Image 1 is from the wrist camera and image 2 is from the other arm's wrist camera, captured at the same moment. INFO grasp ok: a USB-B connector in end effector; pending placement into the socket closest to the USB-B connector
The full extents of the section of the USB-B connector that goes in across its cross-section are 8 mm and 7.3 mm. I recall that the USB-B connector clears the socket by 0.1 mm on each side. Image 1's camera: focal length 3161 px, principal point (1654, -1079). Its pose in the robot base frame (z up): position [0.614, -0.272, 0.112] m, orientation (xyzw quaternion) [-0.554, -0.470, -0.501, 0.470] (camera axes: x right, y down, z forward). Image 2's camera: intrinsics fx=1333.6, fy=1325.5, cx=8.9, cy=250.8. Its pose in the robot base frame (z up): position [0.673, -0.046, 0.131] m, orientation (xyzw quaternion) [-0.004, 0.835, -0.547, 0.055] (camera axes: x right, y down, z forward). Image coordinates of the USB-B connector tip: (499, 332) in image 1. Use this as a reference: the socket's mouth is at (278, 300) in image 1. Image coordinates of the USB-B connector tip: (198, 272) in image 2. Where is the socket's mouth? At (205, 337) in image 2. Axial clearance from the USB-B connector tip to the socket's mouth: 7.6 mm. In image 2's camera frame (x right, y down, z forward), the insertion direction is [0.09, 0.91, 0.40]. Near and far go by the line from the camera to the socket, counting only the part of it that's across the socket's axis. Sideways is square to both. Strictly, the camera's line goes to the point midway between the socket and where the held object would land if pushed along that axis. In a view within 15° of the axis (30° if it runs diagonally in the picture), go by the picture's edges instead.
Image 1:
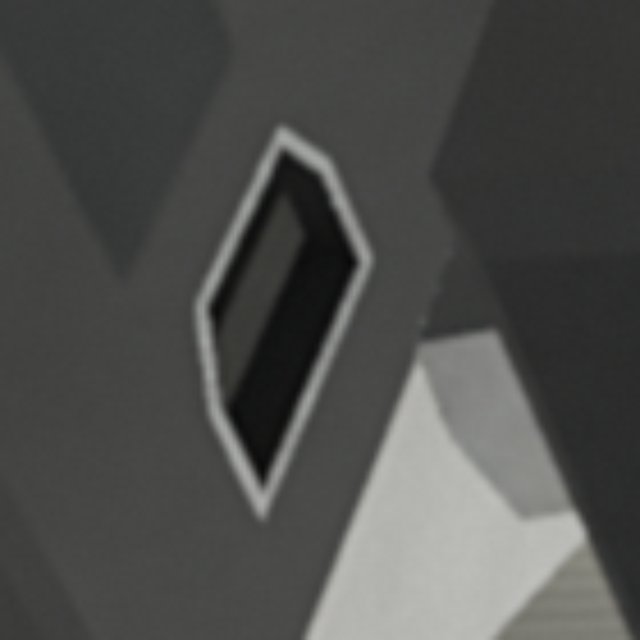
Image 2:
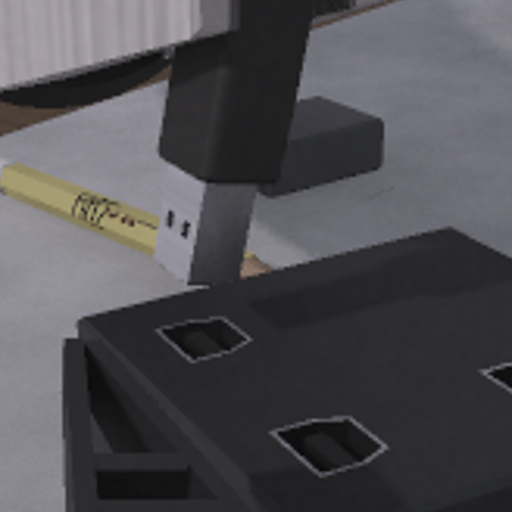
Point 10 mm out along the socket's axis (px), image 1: (591, 292)
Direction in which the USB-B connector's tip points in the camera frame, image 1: [-0.95, 0.24, 0.17]
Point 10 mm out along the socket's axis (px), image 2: (202, 256)
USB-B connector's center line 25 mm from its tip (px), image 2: (238, 52)
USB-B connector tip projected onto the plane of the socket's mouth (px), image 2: (200, 332)
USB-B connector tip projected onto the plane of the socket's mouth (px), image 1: (261, 338)
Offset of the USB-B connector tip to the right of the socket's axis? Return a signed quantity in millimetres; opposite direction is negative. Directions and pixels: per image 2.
-1
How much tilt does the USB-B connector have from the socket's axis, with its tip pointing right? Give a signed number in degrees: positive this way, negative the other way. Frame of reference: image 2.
-11.6
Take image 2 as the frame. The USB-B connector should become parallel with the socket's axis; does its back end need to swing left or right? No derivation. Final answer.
Left
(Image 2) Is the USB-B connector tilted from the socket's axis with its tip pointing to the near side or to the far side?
Near side
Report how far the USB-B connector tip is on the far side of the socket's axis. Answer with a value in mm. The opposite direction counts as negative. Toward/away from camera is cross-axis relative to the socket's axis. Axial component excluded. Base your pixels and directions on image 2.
1
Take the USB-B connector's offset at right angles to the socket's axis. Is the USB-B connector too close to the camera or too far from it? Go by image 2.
Too far
